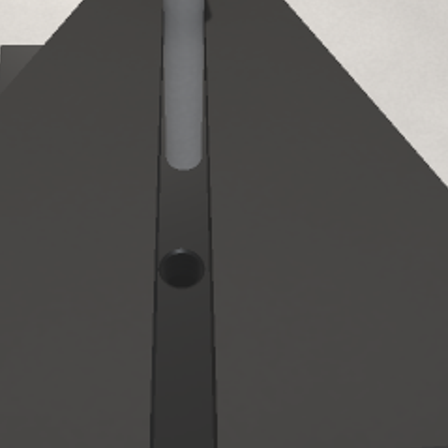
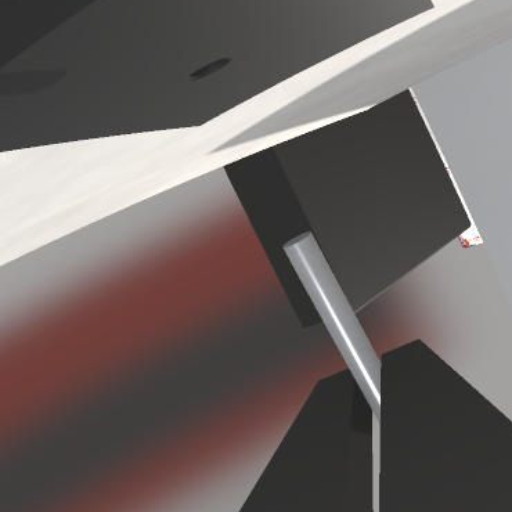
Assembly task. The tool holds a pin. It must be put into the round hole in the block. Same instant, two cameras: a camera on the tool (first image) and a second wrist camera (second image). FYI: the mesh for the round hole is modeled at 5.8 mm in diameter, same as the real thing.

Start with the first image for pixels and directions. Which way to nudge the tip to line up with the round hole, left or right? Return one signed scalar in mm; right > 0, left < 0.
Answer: 0

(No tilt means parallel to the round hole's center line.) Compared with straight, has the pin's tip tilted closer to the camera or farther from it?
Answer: Closer to the camera.

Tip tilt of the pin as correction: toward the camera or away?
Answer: As correction, the tip should be tilted 7° away from the camera.

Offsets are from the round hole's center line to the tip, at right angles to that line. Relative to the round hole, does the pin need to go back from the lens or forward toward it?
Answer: Forward toward the lens, 3 mm.

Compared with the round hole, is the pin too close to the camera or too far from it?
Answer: Too far
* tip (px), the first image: (183, 156)
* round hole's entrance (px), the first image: (181, 268)
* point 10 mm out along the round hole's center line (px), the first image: (181, 237)
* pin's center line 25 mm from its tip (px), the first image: (183, 10)
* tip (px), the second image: (296, 239)
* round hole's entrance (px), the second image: (209, 69)
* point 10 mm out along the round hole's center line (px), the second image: (240, 134)
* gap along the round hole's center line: 26 mm
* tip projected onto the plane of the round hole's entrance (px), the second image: (214, 71)
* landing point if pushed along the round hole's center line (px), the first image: (183, 249)

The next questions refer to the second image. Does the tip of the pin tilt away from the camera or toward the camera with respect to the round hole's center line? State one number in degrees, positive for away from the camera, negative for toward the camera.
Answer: -7

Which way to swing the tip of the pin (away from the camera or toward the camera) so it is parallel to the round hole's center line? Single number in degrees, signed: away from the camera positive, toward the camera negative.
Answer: 7
